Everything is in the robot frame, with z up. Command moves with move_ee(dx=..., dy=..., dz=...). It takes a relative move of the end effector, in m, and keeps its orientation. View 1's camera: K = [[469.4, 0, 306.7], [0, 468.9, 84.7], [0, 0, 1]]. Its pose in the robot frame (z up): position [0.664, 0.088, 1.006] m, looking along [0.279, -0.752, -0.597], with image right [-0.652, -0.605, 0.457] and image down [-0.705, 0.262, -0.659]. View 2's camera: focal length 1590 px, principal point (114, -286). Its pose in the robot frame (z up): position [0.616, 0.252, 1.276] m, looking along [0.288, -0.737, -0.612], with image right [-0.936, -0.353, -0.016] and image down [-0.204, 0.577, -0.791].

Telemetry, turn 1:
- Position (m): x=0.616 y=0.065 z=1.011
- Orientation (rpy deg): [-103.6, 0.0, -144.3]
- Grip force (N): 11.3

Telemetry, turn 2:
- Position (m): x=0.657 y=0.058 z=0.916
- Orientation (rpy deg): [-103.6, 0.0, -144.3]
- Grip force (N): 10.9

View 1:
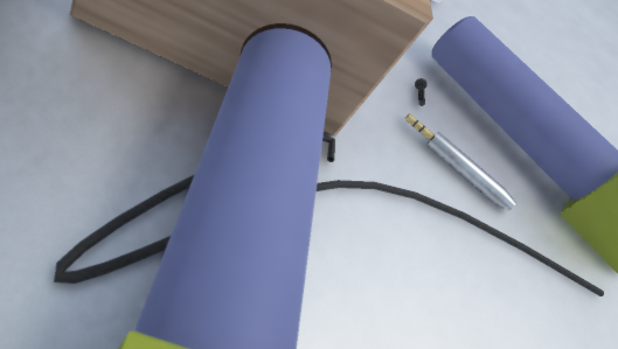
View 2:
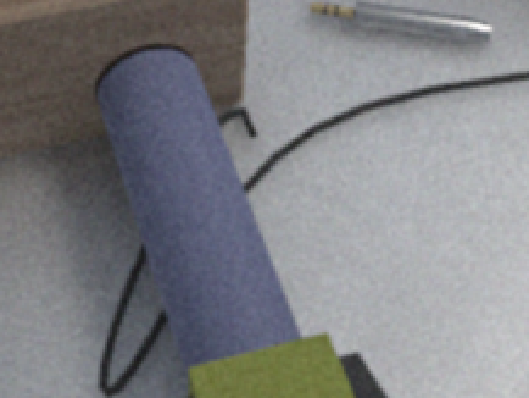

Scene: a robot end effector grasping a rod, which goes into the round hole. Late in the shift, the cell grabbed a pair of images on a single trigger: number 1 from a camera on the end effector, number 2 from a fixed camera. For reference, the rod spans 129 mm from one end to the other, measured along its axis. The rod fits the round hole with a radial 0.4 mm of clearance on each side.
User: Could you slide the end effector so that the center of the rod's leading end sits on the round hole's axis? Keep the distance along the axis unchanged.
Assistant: move_ee(dx=0.000, dy=0.000, dz=0.000)
